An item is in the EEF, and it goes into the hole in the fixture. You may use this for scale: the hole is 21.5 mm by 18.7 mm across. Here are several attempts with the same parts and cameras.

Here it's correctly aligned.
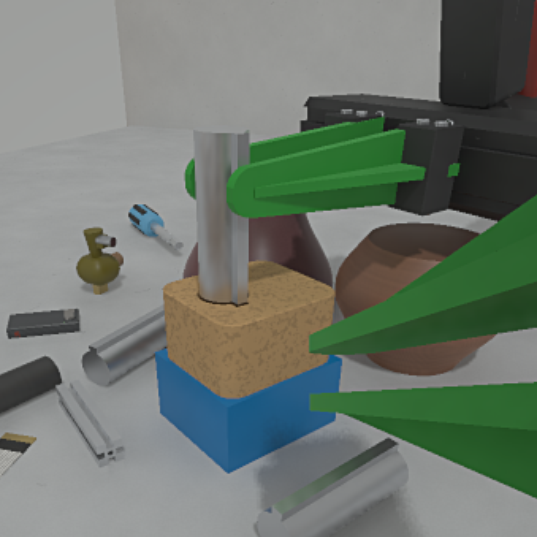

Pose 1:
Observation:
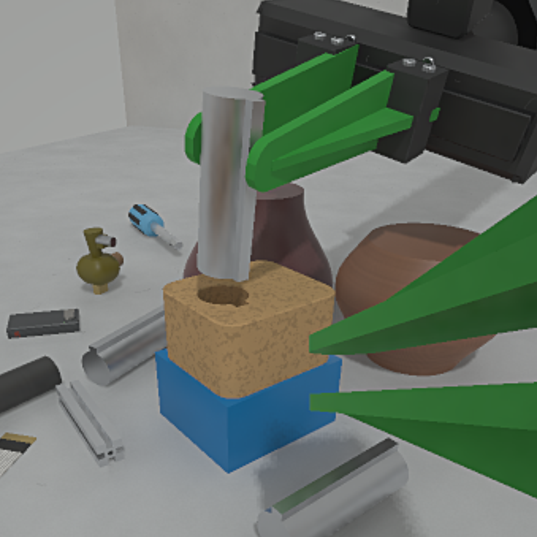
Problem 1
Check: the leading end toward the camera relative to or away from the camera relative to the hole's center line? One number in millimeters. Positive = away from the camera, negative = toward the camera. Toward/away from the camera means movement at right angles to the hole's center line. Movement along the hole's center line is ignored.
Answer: -4.0
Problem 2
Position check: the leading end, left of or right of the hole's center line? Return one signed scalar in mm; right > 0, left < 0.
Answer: -0.3
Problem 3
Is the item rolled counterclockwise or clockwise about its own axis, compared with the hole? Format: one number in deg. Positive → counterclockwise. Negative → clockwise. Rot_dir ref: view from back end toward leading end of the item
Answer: 2
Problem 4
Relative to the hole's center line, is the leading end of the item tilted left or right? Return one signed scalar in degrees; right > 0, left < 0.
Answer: -4
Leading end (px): [222, 267]
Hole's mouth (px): [223, 293]
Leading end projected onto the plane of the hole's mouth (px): [222, 298]
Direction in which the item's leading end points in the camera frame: [-0.09, 0.78, 0.62]
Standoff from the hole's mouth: 11.4 mm
